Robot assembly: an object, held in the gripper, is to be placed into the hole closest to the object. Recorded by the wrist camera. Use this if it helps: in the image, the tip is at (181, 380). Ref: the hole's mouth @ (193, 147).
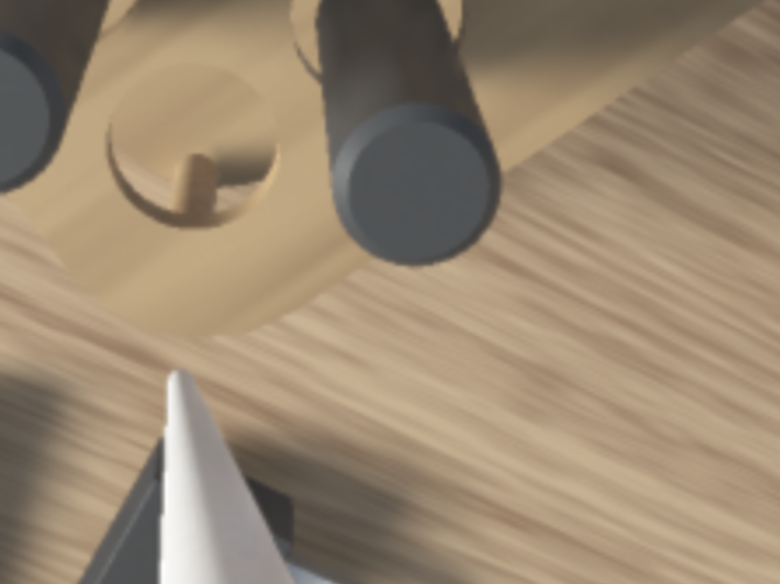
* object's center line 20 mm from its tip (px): (202, 480)
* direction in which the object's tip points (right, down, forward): [-0.18, -0.34, 0.92]
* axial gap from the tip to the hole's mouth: 36 mm
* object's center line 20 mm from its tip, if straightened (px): (169, 494)
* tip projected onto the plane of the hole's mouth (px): (196, 233)

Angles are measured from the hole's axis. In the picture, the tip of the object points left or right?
left

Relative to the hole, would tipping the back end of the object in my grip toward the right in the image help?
No

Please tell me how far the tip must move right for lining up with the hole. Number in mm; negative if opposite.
-1

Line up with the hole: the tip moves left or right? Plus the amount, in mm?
1 mm left

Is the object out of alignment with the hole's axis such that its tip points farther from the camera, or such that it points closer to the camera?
farther

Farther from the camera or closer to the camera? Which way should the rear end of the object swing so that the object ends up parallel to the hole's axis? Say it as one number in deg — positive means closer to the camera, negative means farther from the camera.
-4

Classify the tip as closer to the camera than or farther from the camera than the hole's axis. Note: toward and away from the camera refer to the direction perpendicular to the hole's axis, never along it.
farther
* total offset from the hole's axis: 8 mm
